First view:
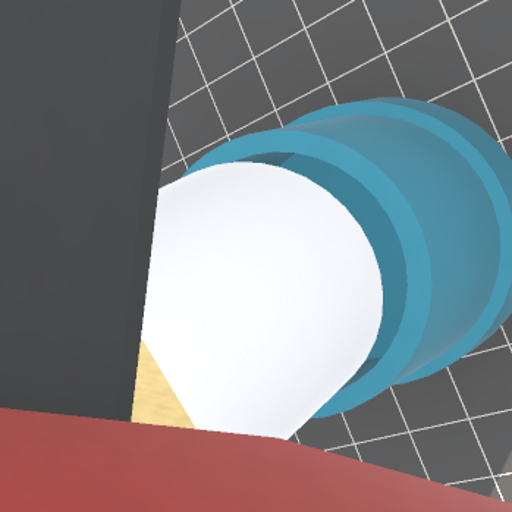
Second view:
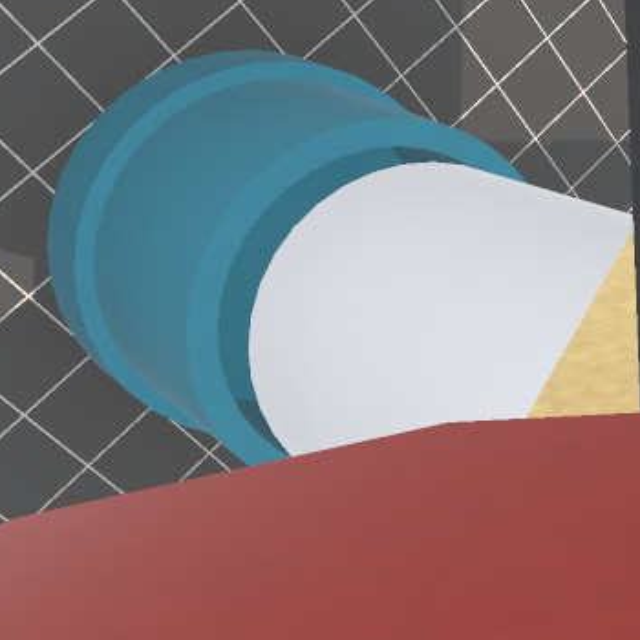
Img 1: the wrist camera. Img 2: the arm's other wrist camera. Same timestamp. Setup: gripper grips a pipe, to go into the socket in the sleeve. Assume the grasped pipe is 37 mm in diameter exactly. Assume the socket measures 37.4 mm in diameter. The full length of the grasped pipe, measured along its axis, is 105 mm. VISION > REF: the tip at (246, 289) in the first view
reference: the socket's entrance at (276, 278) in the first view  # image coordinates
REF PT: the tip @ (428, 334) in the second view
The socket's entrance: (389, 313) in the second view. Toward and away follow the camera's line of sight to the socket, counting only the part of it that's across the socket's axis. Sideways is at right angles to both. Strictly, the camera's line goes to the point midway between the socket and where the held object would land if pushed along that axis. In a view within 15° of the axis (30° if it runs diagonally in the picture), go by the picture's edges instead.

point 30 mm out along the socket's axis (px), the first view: (164, 322)
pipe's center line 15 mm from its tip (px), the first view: (198, 323)
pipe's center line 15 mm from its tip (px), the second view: (491, 367)
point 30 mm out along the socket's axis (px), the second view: (538, 395)
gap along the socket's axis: 9 mm
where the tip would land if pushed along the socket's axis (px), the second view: (390, 313)
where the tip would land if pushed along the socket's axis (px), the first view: (275, 278)
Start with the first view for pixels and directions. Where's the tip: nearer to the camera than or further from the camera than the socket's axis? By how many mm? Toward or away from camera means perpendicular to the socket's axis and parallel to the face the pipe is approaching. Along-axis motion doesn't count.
0 mm
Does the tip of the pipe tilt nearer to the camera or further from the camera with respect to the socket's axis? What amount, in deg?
1° further
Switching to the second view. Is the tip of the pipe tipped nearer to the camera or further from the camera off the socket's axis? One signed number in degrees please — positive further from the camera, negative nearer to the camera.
7
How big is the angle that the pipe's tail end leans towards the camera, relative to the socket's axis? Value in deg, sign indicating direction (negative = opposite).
7
